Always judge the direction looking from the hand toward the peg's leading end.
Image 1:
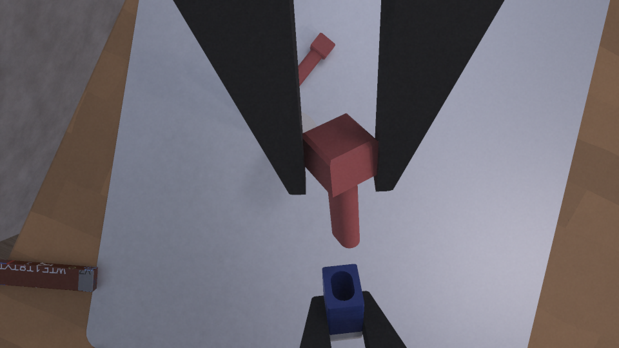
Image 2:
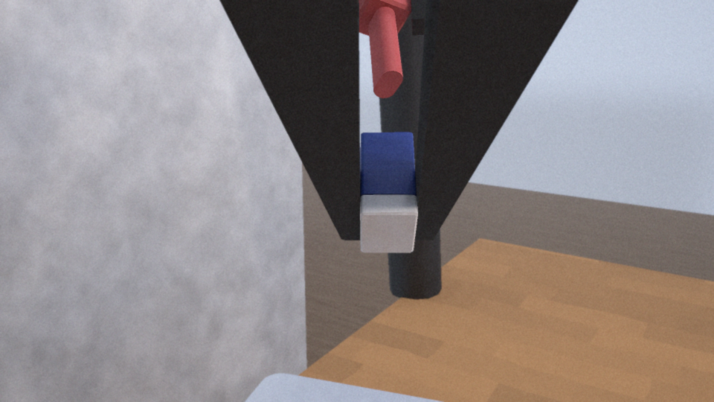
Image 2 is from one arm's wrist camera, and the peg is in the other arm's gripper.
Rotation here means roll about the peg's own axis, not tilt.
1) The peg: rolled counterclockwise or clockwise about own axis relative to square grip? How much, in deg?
30° counterclockwise
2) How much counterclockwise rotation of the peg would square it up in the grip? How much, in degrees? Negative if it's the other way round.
-30
